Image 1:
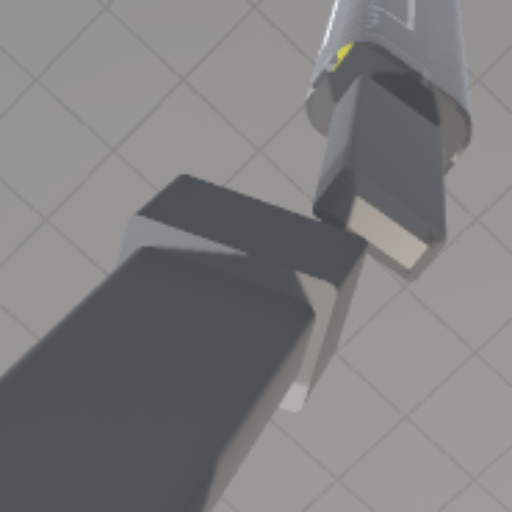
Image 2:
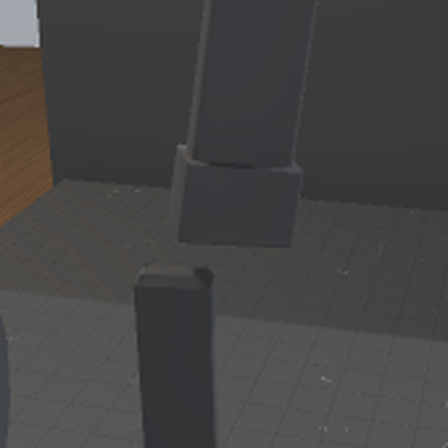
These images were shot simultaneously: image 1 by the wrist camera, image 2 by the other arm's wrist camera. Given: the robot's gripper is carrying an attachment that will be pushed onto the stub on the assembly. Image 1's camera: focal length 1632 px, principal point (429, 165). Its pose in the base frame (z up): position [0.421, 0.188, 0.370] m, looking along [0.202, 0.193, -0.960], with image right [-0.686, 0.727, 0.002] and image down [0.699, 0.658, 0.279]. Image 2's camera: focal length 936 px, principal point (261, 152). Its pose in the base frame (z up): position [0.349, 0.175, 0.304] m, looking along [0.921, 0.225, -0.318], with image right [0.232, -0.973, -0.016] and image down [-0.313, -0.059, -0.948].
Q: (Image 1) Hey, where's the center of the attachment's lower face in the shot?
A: (257, 264)

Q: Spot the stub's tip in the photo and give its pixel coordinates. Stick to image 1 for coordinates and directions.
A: (379, 229)

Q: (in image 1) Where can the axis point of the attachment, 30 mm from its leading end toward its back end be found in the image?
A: (115, 435)

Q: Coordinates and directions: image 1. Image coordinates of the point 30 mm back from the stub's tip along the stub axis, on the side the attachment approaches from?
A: (365, 391)

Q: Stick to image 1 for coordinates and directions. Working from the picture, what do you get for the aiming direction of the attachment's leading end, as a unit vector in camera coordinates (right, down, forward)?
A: [0.17, -0.27, 0.95]

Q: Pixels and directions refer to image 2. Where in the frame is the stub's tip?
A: (173, 270)

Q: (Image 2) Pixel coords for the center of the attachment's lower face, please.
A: (228, 233)

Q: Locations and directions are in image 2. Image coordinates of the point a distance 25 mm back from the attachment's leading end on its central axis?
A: (254, 49)

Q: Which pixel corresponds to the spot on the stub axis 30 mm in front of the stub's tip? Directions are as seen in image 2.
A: (162, 41)

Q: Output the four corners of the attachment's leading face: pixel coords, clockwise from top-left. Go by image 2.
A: (167, 217), (274, 223), (293, 249), (177, 243)

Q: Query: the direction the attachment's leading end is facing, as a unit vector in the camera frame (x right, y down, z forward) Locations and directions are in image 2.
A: [-0.14, 0.96, 0.23]

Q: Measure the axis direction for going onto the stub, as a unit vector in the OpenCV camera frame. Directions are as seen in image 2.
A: [0.02, 0.95, 0.32]

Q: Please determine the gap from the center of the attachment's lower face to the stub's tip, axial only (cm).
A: 0.25 cm

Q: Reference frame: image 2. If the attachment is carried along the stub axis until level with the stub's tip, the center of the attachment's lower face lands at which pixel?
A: (229, 249)

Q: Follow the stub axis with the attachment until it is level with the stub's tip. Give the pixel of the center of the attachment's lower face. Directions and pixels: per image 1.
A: (260, 253)

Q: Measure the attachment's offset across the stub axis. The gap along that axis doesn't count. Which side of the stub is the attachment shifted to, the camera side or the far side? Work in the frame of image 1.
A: The far side, 3.7 mm.

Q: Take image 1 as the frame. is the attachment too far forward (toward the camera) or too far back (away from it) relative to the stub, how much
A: too far back, 3.7 mm

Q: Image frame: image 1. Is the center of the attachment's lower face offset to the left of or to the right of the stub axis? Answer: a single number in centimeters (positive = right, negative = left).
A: -0.86

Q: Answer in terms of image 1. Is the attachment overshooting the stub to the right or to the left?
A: left

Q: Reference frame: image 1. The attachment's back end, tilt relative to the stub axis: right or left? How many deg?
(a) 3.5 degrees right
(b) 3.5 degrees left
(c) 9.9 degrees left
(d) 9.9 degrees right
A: c

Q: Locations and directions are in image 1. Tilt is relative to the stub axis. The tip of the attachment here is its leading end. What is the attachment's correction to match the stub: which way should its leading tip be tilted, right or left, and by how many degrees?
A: Left, 9.9 degrees

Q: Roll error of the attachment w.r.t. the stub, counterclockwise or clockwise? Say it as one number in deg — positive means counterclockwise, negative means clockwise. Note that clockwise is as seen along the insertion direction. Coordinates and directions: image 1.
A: +19.9

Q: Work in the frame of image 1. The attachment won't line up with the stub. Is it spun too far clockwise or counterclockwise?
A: It's spun 19.9° too far counterclockwise.
